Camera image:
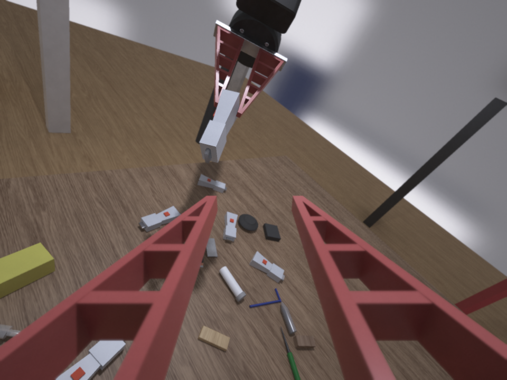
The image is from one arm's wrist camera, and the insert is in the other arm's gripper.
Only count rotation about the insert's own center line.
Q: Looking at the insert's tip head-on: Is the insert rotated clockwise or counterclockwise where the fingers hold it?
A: counterclockwise
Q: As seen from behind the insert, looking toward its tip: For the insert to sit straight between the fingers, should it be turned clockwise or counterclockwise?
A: counterclockwise
